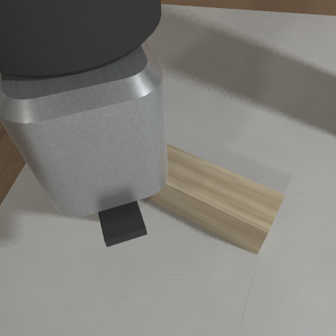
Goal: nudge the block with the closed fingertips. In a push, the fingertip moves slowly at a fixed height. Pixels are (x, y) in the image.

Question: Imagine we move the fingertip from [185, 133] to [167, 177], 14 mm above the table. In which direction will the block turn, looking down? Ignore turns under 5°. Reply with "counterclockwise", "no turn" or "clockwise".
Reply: counterclockwise
